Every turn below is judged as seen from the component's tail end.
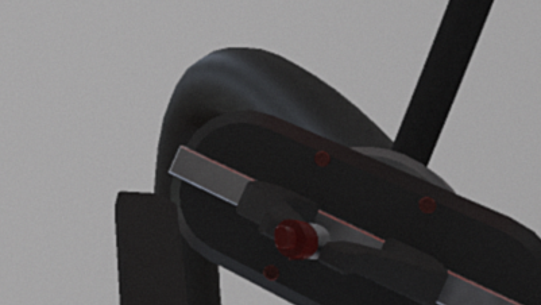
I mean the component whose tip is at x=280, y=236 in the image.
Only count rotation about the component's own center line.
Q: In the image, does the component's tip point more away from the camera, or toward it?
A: toward

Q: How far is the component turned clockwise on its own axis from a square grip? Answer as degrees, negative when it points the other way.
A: +26.2
